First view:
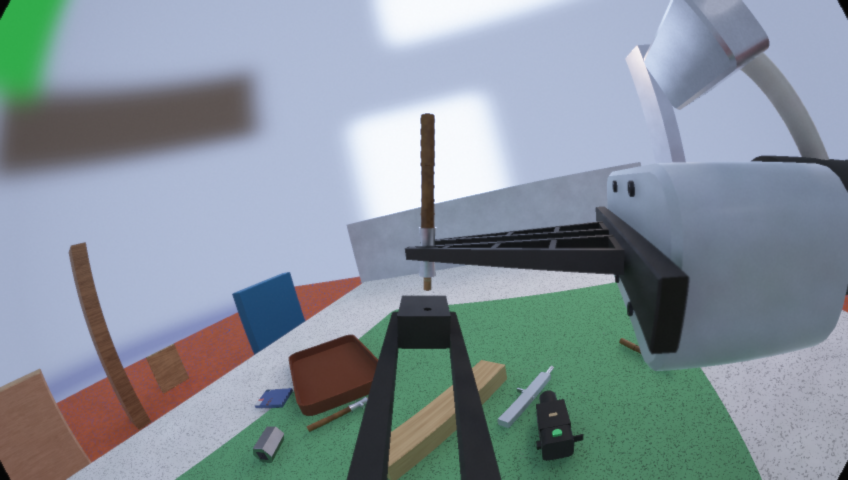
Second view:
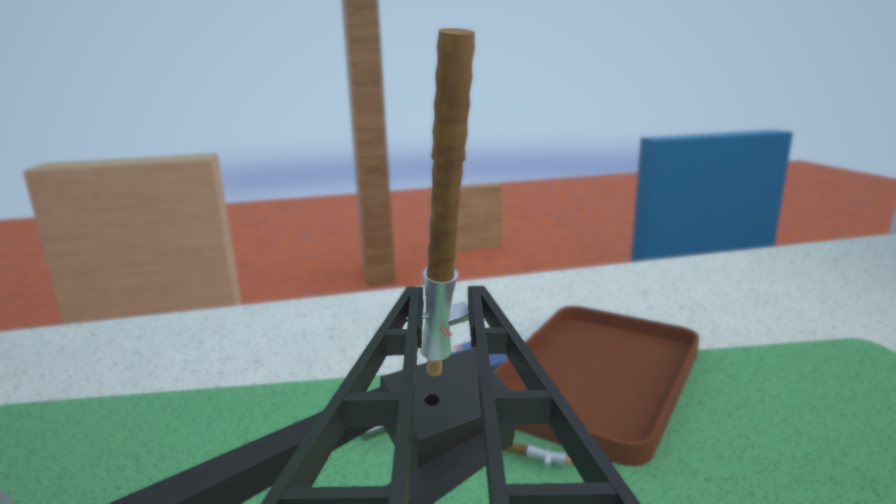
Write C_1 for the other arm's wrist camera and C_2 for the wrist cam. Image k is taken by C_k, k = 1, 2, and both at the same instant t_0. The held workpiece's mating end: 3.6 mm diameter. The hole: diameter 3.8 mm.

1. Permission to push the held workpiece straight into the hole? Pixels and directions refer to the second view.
Yes. It's lined up and straight, so push it straight in.
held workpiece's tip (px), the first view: [427, 289]
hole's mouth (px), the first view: [427, 309]
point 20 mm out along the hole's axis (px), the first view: [427, 266]
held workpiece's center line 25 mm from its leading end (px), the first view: [427, 233]
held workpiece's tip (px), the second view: [433, 371]
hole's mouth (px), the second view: [431, 399]
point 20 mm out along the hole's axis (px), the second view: [436, 335]
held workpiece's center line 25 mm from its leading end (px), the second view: [439, 283]
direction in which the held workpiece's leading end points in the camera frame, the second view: [-0.06, 0.86, 0.51]
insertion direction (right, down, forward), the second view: [-0.06, 0.86, 0.51]
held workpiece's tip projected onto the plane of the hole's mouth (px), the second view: [432, 399]
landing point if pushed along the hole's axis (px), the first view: [427, 309]
